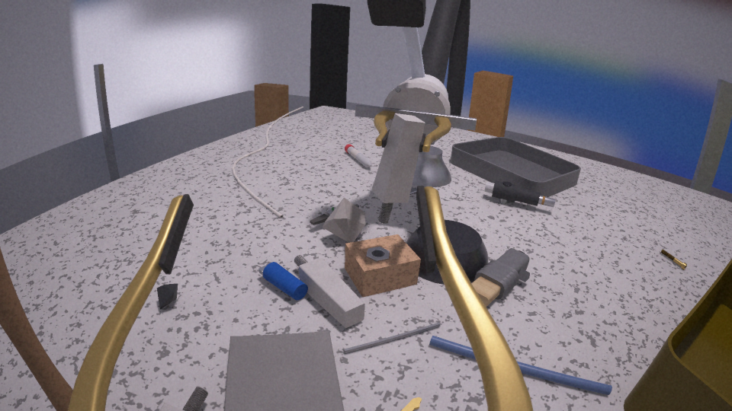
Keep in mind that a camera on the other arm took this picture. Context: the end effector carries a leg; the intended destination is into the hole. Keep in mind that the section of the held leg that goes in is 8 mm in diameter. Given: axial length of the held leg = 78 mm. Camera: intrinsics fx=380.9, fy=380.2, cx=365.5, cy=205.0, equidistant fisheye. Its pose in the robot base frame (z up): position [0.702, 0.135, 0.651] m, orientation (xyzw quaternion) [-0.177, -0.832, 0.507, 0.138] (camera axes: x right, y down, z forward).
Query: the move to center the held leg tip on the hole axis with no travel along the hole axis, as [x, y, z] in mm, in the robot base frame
[3.0, 1.7, 0.0]

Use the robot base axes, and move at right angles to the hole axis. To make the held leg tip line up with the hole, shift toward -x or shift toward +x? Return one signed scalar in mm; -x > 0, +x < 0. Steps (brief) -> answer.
Move to the right ≈ -1.7 mm, along [-0.87, 0.50, 0.00]
Move further from the camera ≈ -3.0 mm, along [-0.50, -0.87, 0.00]
x: -1.7 × -0.87 + -3.0 × -0.5 = 3.0 mm
Answer: -3.0

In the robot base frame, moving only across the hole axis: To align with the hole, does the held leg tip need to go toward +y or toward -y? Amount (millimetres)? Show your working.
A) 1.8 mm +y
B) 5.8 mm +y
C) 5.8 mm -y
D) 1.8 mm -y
Move to the right ≈ -1.7 mm, along [-0.87, 0.50, 0.00]
Move further from the camera ≈ -3.0 mm, along [-0.50, -0.87, 0.00]
y: -1.7 × 0.5 + -3.0 × -0.87 = 1.8 mm
Answer: A

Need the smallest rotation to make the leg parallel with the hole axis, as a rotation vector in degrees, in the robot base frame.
[4, 8, 0]

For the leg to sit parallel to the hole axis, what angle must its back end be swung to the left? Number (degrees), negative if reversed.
9

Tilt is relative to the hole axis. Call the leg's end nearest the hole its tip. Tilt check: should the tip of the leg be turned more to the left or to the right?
right

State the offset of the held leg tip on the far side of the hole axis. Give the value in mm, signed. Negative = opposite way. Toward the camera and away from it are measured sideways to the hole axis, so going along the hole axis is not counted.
3.0

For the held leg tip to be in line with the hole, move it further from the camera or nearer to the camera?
Nearer

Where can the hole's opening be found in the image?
(378, 253)

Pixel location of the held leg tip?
(383, 221)

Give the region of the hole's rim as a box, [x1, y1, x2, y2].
[371, 249, 384, 256]

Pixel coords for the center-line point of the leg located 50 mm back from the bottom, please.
(399, 157)

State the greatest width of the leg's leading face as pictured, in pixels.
11 px

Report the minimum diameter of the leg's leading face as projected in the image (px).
5 px

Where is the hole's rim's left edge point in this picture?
(371, 252)

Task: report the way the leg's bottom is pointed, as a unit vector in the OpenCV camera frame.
[-0.20, 0.87, 0.45]

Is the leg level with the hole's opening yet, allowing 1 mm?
No

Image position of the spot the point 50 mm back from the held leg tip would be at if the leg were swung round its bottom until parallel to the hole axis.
(388, 155)

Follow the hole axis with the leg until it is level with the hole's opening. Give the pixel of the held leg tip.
(380, 251)
